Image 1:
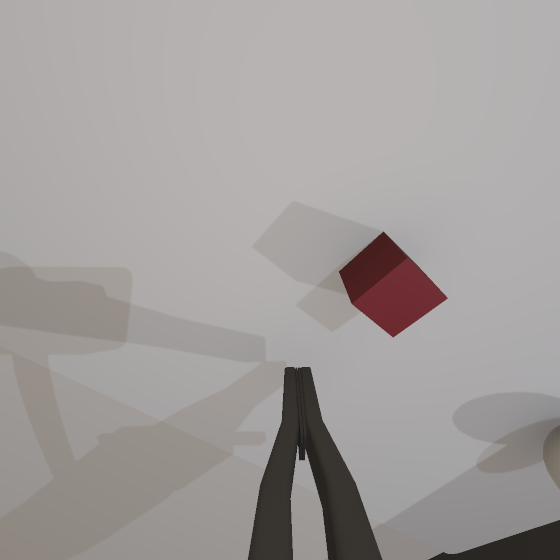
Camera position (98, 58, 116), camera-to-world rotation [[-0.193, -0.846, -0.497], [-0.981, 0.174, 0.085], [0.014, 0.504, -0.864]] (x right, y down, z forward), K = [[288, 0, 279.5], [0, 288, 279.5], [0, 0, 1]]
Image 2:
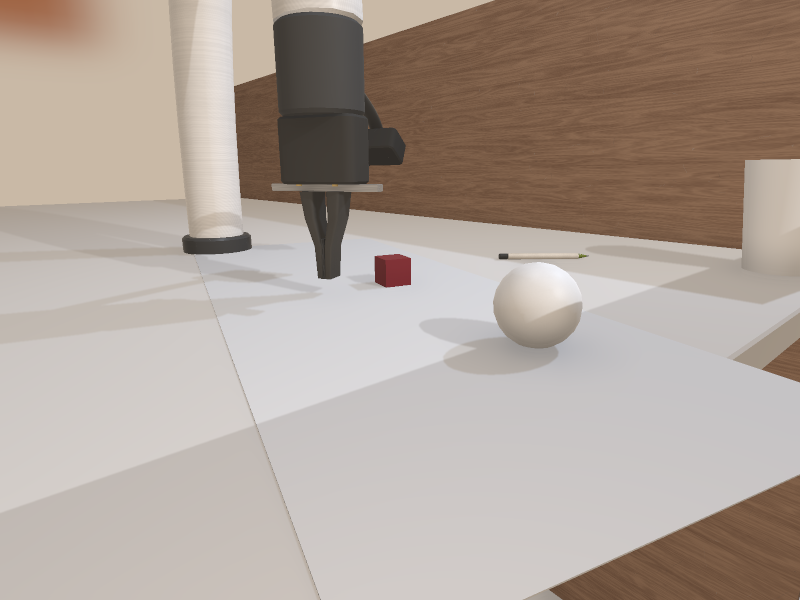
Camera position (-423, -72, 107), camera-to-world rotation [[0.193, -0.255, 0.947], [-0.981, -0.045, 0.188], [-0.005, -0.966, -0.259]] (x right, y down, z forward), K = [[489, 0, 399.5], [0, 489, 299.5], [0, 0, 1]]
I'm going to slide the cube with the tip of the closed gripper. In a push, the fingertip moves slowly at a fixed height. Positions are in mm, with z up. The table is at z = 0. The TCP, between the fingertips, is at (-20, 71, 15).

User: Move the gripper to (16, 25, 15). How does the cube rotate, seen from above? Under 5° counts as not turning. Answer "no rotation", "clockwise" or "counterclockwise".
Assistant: counterclockwise

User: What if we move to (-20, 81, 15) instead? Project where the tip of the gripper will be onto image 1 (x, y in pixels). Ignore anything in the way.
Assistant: (277, 382)
